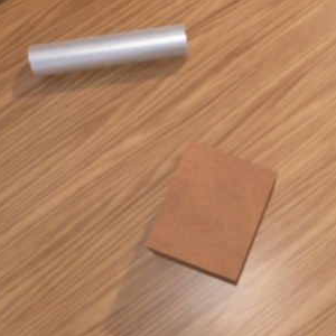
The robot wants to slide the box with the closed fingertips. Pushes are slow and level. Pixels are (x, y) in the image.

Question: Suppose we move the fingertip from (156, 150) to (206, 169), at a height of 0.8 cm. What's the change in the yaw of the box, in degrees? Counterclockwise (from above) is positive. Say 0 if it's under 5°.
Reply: -26

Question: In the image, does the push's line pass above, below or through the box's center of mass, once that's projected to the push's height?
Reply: Above it

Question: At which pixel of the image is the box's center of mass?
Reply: (213, 215)
